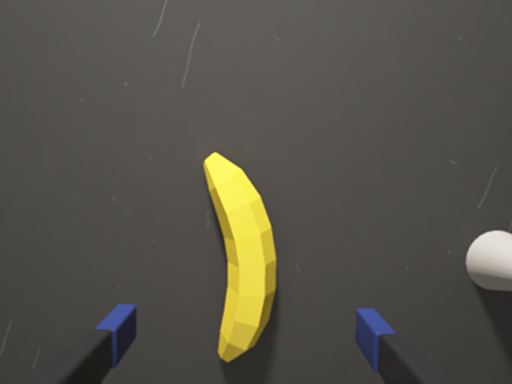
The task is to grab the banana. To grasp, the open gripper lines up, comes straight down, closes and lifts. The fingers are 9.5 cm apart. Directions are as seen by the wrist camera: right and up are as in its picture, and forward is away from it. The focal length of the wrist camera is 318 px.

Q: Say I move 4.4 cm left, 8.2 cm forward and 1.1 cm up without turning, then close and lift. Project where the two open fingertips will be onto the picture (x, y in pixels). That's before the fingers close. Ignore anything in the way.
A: (118, 257) and (255, 259)

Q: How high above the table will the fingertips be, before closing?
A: 1.8 cm

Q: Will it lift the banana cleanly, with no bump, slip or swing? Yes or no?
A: No
